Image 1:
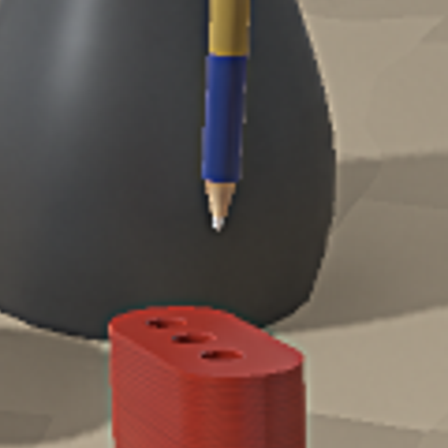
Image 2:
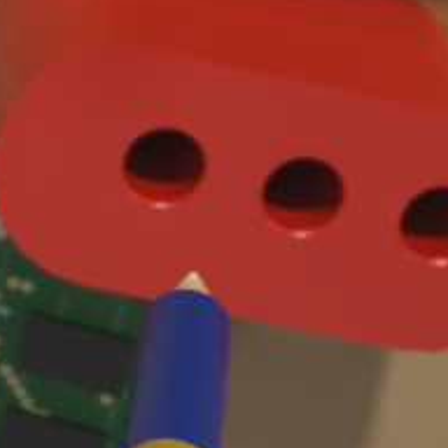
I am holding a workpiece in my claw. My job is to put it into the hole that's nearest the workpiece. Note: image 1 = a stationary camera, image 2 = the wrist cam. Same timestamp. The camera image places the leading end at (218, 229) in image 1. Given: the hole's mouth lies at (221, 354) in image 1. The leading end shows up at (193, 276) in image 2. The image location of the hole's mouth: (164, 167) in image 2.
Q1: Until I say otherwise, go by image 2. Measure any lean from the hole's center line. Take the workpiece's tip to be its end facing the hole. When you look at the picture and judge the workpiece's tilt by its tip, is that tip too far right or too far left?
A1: The tip is too far right.
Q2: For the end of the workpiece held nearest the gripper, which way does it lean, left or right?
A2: left
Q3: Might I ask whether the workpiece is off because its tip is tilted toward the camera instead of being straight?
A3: No
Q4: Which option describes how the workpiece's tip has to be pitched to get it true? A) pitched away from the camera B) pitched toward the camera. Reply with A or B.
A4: B
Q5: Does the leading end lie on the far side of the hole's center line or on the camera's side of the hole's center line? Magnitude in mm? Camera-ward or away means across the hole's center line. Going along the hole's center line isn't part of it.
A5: 0.0 mm
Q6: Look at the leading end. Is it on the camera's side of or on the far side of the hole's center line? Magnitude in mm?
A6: 0.0 mm
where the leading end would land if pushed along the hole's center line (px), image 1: (221, 354)
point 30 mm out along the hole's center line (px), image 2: (201, 305)
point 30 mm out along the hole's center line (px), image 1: (217, 200)
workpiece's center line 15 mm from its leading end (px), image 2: (184, 354)
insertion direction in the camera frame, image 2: [0.01, -0.32, 0.95]
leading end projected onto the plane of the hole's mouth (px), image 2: (164, 168)
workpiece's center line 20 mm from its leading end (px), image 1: (223, 129)
